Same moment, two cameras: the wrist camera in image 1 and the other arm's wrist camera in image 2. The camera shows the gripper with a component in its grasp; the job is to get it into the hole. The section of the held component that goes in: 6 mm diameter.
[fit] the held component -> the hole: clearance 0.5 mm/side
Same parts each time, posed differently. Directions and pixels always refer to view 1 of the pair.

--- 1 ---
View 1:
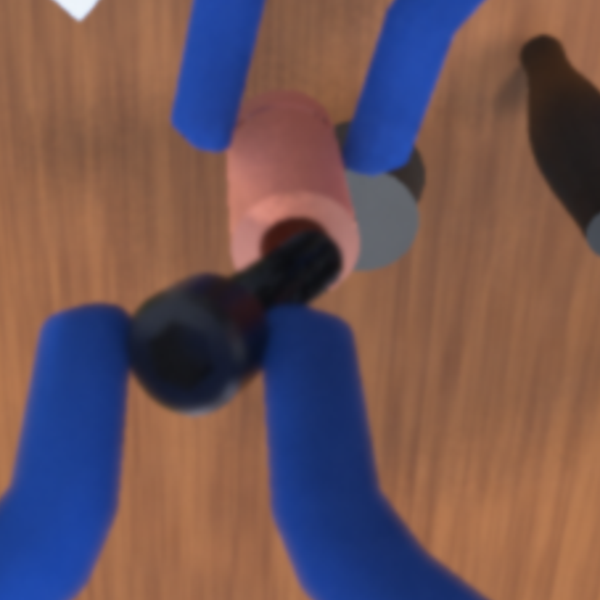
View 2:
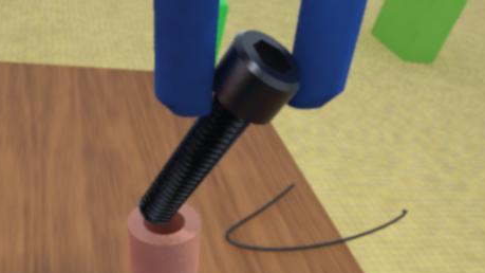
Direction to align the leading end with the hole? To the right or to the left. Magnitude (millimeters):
Left, 1.6 mm
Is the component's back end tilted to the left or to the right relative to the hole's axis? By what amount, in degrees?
Left, 20 deg
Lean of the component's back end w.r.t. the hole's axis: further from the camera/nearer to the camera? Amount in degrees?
Nearer, 23 deg
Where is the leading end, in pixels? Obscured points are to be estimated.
(314, 260)

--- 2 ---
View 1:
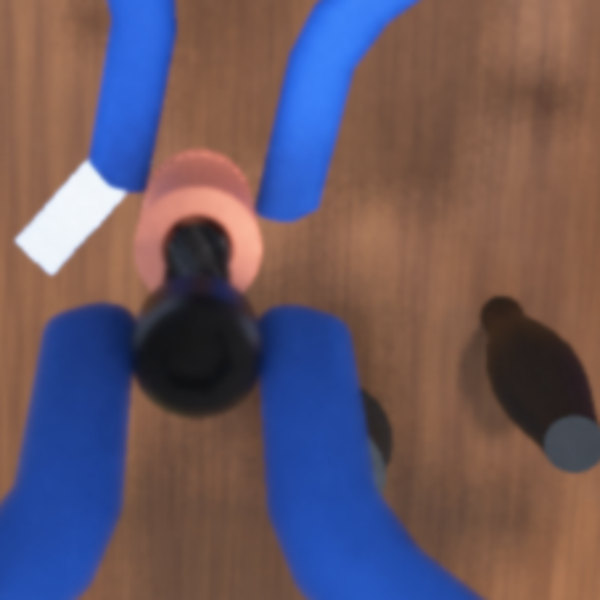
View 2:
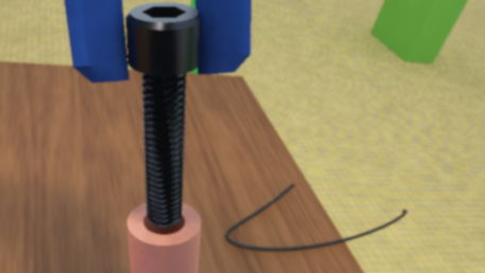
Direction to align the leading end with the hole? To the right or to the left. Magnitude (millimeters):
0.0 mm
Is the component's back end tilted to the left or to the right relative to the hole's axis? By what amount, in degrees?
0 deg
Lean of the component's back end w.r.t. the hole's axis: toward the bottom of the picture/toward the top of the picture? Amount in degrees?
0 deg
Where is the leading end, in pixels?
(197, 252)
